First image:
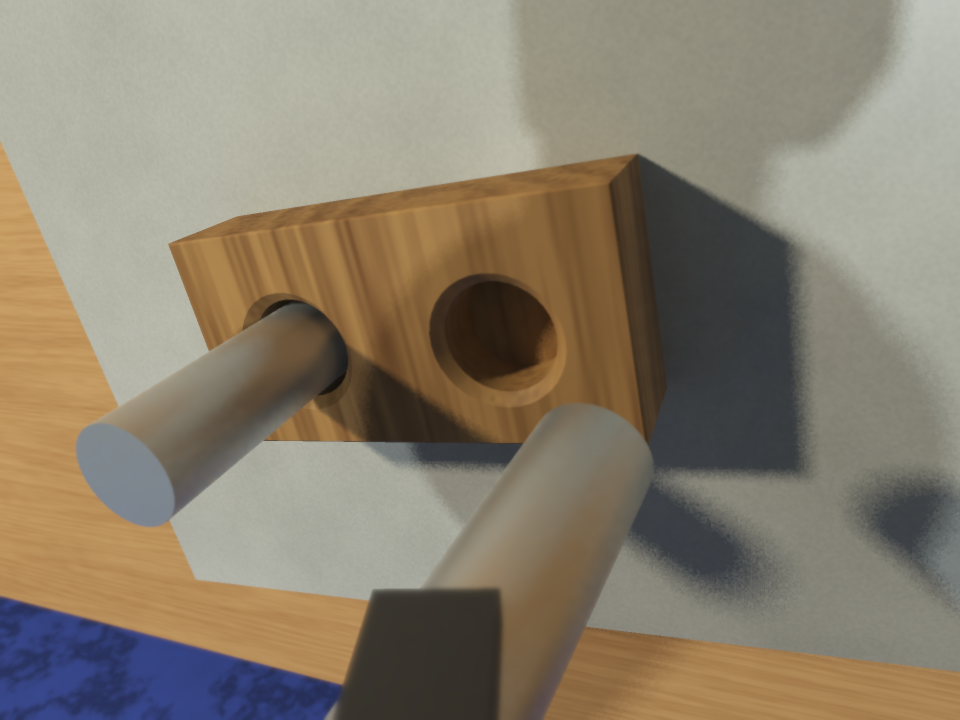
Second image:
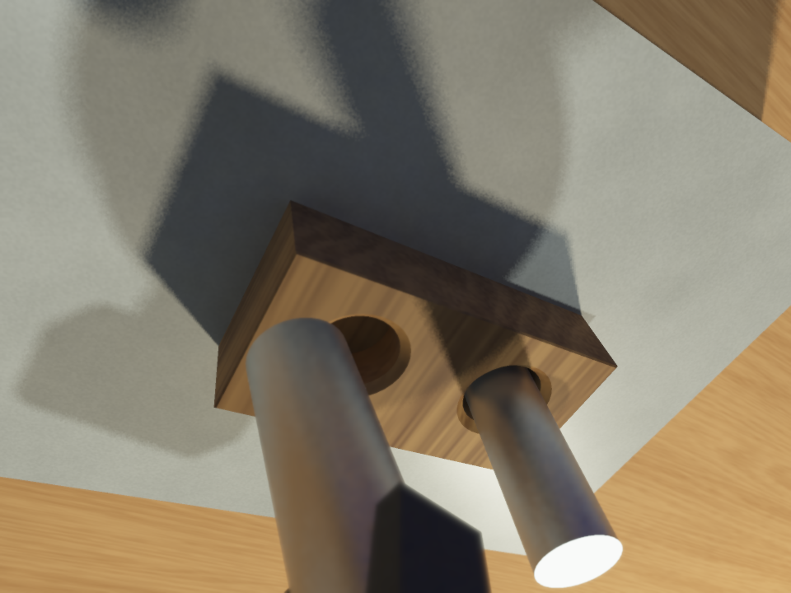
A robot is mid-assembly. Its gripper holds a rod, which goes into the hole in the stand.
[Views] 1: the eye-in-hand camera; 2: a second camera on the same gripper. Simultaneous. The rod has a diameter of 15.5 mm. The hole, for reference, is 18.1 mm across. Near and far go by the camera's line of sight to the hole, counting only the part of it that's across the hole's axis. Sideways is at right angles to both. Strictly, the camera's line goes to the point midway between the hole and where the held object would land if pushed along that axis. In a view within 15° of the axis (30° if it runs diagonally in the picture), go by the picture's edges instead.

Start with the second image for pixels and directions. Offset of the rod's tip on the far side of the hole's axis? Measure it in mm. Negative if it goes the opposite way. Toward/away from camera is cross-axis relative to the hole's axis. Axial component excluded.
-16.9

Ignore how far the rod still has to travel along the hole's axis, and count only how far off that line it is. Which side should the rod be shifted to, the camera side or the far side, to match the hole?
The far side, 16.9 mm.

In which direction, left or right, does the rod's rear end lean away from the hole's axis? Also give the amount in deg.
right, 8°

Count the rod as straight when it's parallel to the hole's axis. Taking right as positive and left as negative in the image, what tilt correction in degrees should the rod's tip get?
8°

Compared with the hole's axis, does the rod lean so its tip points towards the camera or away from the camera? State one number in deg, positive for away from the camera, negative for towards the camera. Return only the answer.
-1

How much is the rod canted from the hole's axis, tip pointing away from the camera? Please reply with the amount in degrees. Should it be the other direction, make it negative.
-1

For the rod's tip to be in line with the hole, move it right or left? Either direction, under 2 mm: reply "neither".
right

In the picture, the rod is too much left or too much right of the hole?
Too much left
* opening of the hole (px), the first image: [495, 342]
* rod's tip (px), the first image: [592, 456]
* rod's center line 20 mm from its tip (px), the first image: [526, 568]
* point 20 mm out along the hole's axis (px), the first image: [440, 407]
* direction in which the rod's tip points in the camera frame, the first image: [0.46, -0.48, 0.75]
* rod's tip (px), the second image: [297, 358]
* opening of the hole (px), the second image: [356, 358]
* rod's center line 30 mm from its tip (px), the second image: [349, 529]
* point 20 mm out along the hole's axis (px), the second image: [372, 438]
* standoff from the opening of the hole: 16.3 mm
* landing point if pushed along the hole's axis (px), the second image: [292, 296]
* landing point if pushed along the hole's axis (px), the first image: [618, 395]

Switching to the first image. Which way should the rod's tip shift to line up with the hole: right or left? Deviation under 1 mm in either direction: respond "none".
left
